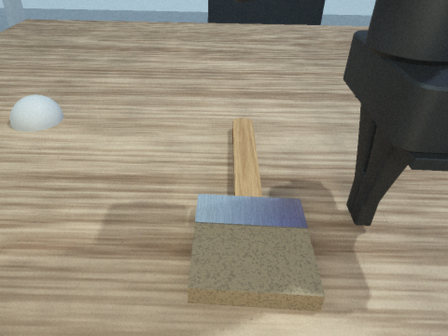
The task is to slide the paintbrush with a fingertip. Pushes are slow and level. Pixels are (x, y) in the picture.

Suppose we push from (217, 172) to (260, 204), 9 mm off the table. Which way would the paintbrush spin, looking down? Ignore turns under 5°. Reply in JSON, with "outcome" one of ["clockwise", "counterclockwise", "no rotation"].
{"outcome": "clockwise"}
